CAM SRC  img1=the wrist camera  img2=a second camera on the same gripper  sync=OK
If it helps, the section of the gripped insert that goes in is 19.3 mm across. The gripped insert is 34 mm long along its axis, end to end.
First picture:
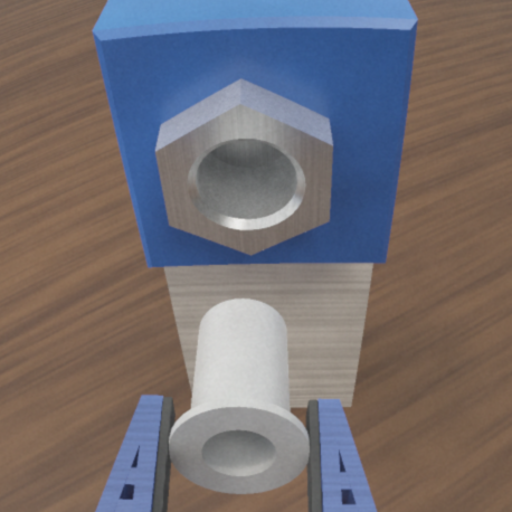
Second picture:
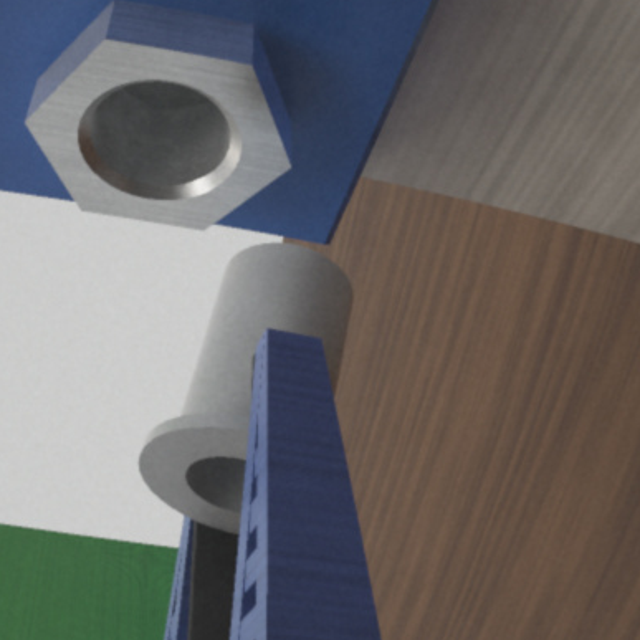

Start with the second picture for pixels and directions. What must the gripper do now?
Swing the gripped insert's rear end 10.2° to the right and 2.2° away from the viewer, pivoting on its tip. Move the gripped insert 21.0 mm to the left and 4.7 mm toward the viewer. Then slide it straight in.
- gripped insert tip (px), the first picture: (242, 333)
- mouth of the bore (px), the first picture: (246, 186)
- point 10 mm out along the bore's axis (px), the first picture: (245, 215)
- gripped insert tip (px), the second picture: (287, 290)
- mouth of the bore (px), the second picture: (158, 143)
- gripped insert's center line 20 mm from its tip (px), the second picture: (260, 400)
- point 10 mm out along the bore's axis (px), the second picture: (152, 187)
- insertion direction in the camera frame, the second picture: [0.04, -0.85, 0.52]
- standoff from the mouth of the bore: 24.4 mm
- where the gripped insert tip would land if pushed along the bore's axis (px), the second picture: (288, 173)
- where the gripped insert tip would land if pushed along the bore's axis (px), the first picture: (245, 255)
